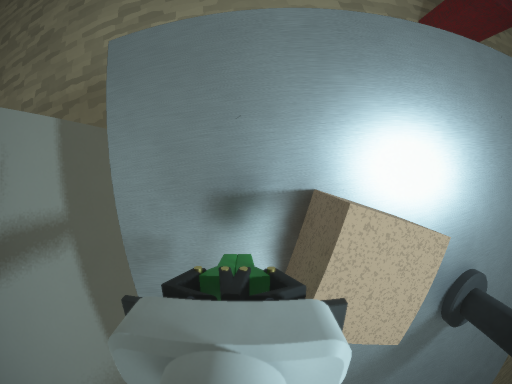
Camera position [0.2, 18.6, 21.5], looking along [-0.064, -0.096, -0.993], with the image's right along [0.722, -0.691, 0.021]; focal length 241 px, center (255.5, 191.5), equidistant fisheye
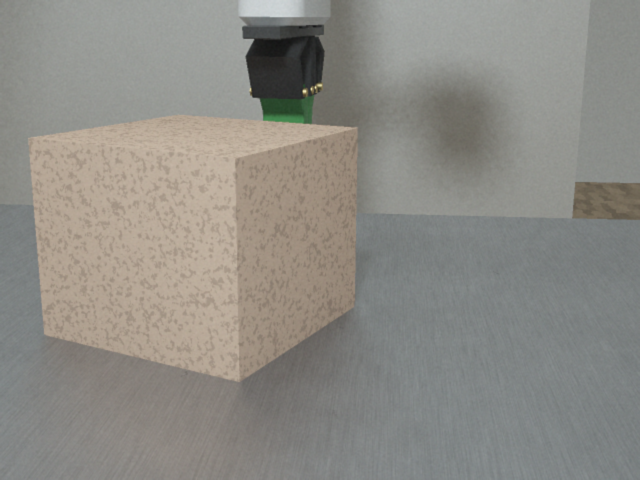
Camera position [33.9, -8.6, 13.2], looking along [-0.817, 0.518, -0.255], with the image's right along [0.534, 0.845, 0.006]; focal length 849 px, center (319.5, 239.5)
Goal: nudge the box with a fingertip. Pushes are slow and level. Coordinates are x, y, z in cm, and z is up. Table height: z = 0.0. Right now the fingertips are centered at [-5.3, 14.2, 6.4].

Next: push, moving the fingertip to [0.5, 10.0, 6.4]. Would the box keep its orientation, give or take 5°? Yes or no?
No

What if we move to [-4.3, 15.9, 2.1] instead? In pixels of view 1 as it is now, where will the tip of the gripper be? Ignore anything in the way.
[234, 226]

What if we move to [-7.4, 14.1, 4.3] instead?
[222, 274]

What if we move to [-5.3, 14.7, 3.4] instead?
[235, 249]

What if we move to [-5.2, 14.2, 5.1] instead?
[239, 260]

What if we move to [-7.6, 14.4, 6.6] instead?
[213, 288]
